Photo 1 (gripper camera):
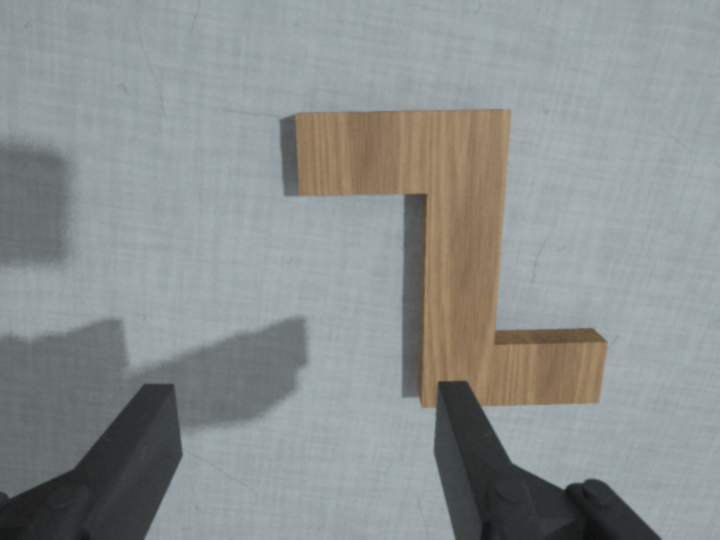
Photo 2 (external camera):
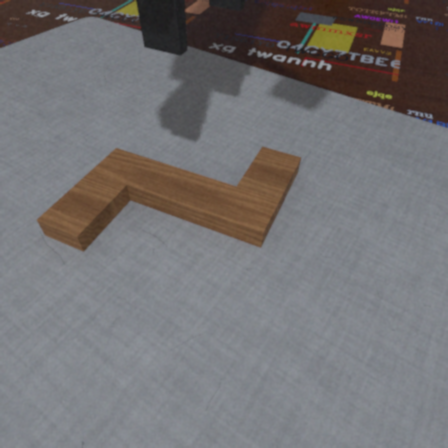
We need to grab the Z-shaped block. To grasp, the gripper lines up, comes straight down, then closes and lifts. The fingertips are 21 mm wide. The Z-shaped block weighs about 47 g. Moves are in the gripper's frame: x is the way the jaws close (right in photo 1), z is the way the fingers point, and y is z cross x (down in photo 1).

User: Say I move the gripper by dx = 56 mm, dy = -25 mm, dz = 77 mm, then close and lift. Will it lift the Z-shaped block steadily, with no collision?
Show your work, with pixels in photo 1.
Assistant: Open fingertips: (383, 242) and (550, 241)
Their height above the table: 9 mm
Way in: clear.
The fingers overlap it by 5 mm from their tips.
Width at the pads: 27 mm
Once gripped, the pads press on it head-on.
Weight: about 47 g
Center of mass: (458, 267), 11 mm horizontally from the middle of where it's gripped
The pads can hold that.
Answer: Yes

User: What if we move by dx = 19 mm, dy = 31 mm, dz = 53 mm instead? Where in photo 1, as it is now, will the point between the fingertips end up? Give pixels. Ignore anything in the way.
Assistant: (372, 406)

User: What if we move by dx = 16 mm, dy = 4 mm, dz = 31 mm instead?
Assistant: (365, 371)

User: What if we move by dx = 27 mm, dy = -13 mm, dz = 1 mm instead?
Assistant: (416, 370)

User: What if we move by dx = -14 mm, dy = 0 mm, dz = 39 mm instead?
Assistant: (271, 349)

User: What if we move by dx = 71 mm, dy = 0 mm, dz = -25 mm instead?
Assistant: (640, 485)

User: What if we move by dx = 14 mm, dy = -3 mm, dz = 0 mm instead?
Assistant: (363, 410)

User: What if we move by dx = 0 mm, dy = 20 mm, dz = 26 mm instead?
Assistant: (315, 426)
